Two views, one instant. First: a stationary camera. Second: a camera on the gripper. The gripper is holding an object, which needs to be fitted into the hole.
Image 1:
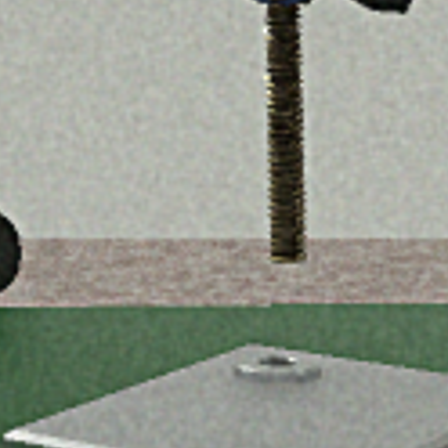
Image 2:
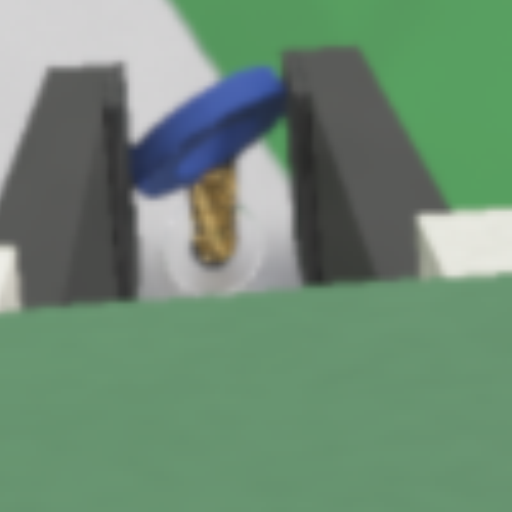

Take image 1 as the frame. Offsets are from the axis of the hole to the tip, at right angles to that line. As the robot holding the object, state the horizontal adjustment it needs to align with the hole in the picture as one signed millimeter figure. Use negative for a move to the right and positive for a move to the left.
+0.9 mm
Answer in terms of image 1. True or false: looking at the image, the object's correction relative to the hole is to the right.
False
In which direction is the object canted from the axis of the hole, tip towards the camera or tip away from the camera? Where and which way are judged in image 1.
Away
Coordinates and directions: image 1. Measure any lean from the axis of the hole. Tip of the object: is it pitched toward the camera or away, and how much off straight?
Away, 2°
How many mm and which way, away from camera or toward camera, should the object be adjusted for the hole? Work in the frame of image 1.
1.2 mm toward the camera.
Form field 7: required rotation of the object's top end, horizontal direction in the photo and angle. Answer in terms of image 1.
Right, 3°
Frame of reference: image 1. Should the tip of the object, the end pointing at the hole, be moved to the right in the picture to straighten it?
No
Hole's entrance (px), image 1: [277, 361]
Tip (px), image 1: [288, 259]
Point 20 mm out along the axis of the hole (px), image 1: [283, 206]
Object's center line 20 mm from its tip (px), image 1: [285, 102]
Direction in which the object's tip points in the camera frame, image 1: [0.02, 0.97, 0.26]
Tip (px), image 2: [216, 239]
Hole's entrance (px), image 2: [212, 245]
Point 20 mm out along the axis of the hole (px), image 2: [210, 215]
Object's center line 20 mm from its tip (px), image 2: [212, 191]
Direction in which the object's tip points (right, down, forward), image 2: [0.00, 0.32, 0.95]
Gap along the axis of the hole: 13.0 mm
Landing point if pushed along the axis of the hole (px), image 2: [217, 257]
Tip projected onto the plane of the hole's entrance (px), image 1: [284, 359]
